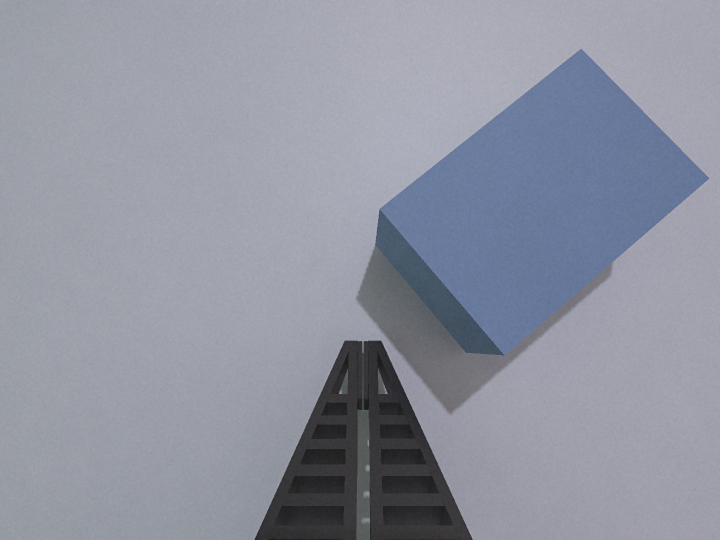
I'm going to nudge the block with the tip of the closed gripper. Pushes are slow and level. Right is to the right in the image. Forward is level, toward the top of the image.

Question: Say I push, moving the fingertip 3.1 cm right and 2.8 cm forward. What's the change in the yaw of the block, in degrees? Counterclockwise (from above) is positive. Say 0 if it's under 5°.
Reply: 0

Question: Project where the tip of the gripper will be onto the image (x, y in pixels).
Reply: (476, 245)
